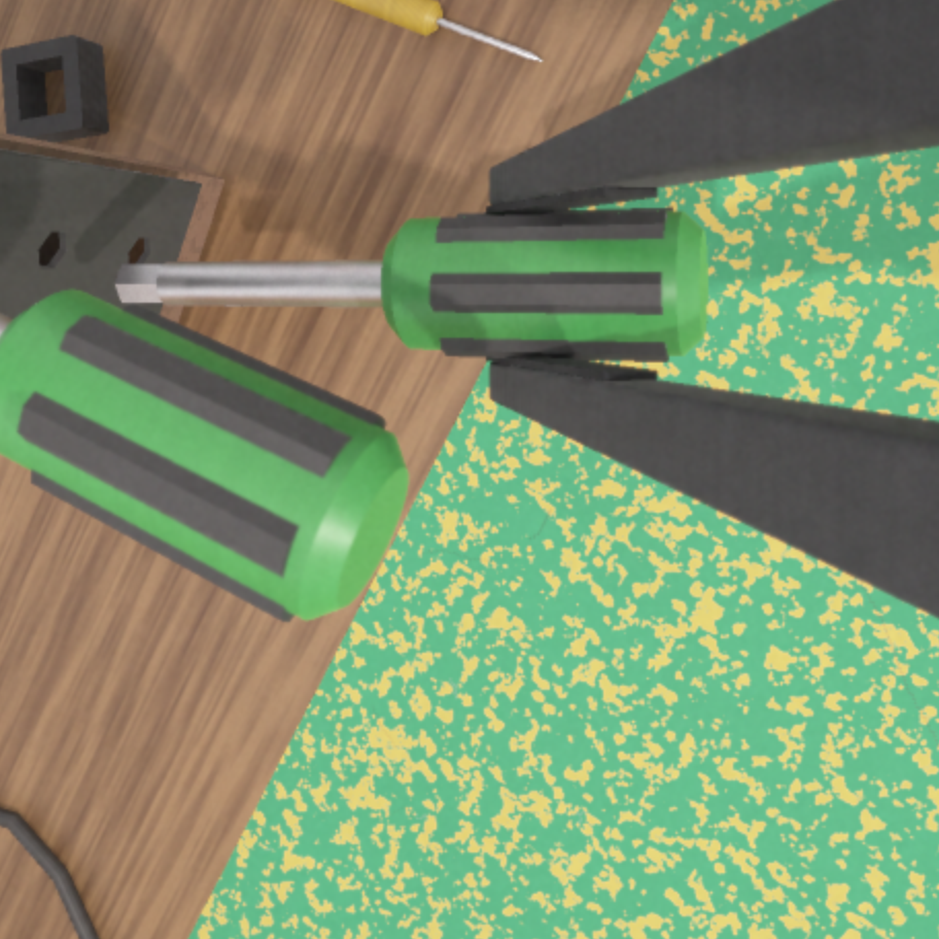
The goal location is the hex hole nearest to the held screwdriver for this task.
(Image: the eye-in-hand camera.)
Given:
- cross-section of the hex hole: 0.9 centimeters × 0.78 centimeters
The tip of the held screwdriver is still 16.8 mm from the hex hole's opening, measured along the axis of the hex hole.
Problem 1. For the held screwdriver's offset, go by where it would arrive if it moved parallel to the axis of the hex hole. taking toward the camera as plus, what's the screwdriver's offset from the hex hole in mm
-2.7 mm

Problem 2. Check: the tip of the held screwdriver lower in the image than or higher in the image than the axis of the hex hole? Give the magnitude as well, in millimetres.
0.1 mm lower

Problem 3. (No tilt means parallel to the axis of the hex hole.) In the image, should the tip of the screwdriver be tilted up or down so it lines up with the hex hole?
up

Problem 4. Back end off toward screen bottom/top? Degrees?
Toward screen top, 20°

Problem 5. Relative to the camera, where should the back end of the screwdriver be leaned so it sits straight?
Away from the camera

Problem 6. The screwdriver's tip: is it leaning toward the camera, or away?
away
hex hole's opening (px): (52, 250)
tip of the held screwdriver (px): (125, 283)
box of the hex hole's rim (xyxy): [38, 231, 66, 268]
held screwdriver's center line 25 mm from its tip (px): (236, 283)
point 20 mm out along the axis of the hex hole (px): (132, 285)
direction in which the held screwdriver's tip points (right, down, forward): [-0.92, 0.00, 0.40]
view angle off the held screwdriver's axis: 55°
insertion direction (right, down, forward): [-0.87, -0.36, 0.35]
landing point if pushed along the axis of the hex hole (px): (59, 254)
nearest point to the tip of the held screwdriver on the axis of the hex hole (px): (119, 280)
